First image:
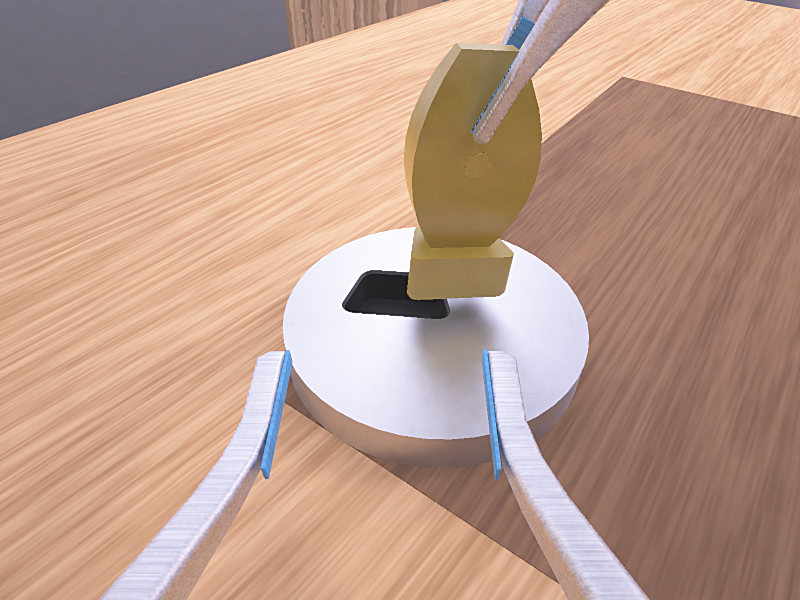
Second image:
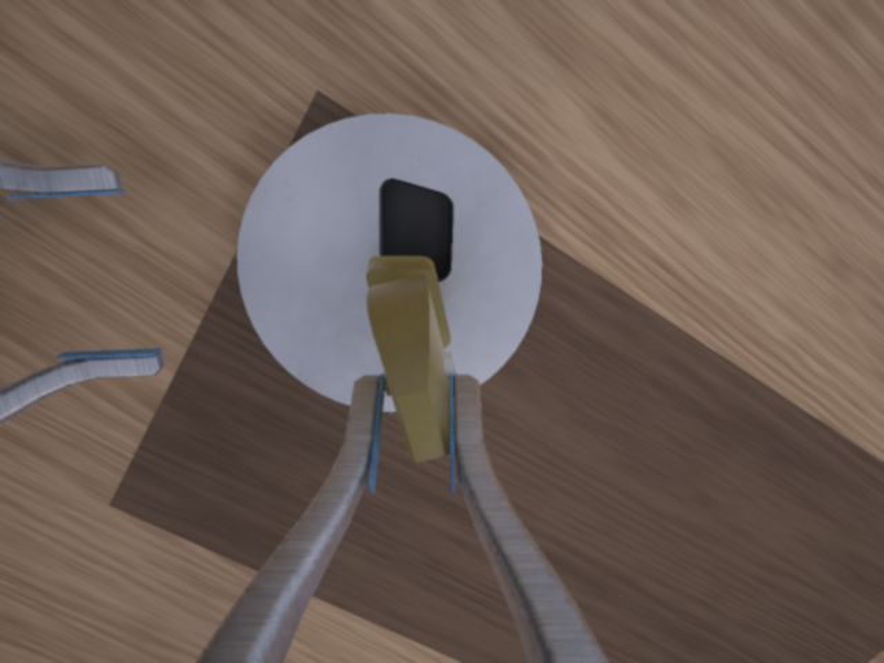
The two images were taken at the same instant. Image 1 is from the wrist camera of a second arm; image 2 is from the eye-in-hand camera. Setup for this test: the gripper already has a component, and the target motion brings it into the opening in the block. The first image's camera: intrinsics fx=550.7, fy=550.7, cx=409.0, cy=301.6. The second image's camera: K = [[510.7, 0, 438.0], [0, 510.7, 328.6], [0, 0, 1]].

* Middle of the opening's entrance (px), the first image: [398, 292]
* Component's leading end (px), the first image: [451, 281]
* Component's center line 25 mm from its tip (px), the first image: [460, 219]
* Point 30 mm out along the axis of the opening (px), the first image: [398, 225]
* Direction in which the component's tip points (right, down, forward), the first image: [-0.08, 0.78, 0.62]
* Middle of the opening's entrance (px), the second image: [416, 238]
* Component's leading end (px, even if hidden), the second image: [410, 298]
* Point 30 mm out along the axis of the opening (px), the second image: [413, 255]
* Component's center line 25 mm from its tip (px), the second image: [412, 326]
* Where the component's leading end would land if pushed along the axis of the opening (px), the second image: [411, 291]
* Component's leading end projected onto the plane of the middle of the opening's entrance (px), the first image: [449, 299]
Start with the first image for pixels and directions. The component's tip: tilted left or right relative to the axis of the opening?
Left
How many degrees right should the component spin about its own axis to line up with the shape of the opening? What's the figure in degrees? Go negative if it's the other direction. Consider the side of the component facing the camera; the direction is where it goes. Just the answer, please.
-14
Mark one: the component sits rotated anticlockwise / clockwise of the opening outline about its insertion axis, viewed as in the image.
anticlockwise
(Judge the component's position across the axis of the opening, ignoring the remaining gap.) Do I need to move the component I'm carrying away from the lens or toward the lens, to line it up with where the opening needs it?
I need to move it away from the lens.
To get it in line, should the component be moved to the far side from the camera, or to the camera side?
To the far side from the camera, 2.3 mm.
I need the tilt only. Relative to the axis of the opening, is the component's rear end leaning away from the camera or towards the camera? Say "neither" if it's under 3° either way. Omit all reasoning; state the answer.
Away
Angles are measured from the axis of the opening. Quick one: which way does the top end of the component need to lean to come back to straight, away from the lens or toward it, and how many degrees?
Toward the lens, 4°
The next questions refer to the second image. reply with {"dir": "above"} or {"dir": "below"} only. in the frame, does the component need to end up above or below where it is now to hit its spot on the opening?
{"dir": "above"}
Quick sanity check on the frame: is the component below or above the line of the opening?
Below
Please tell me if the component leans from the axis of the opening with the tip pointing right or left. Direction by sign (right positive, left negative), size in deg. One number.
-4
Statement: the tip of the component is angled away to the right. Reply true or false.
false
